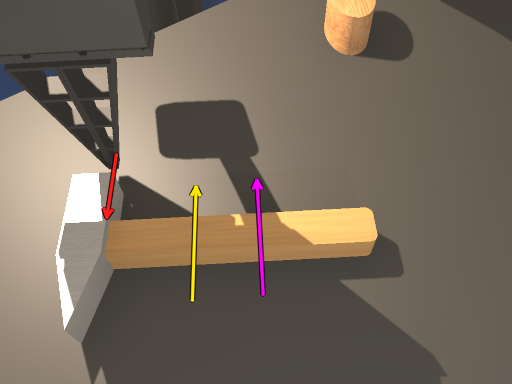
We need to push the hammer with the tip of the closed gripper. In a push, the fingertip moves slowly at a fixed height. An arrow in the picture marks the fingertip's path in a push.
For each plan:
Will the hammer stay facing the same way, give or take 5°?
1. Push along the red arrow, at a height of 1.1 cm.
Yes.
